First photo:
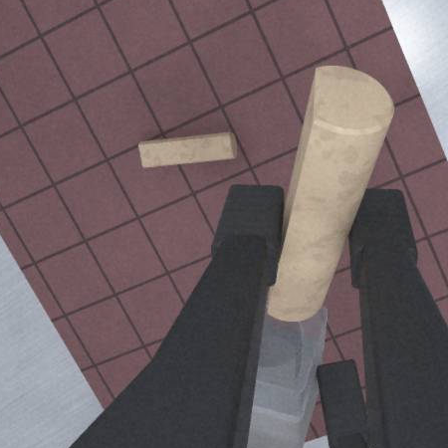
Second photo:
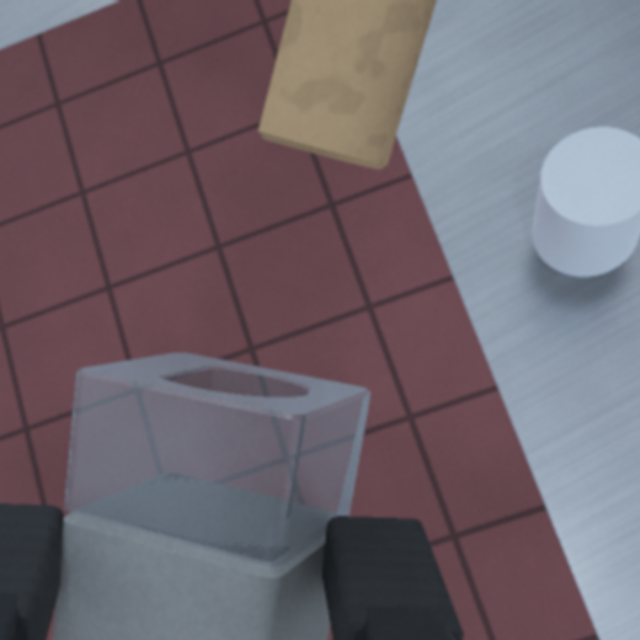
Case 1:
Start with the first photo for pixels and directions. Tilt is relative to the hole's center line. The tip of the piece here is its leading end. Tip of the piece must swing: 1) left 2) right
2
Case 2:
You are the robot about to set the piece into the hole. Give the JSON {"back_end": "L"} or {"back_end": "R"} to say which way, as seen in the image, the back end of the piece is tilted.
{"back_end": "R"}
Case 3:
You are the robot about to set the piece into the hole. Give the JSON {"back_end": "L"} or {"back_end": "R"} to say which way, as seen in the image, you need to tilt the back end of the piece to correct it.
{"back_end": "L"}
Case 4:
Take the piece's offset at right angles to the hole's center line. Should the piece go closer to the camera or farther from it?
Farther
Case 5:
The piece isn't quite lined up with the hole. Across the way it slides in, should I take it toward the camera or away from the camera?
away
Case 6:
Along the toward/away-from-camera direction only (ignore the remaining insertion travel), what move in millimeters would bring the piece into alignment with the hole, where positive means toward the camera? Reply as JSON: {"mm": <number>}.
{"mm": -3.8}
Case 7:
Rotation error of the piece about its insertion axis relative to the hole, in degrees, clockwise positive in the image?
-14
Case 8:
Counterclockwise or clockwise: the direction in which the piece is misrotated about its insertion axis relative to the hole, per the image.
counterclockwise
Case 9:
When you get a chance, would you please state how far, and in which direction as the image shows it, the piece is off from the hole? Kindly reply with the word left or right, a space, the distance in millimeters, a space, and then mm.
right 4.5 mm
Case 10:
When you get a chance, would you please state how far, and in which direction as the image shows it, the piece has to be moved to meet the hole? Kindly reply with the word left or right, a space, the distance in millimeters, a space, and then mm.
left 4.5 mm
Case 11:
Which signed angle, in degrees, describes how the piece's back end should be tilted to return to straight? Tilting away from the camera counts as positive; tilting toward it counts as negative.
+4°
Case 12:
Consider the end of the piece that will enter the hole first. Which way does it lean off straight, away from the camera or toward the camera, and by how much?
Away from the camera, 4°
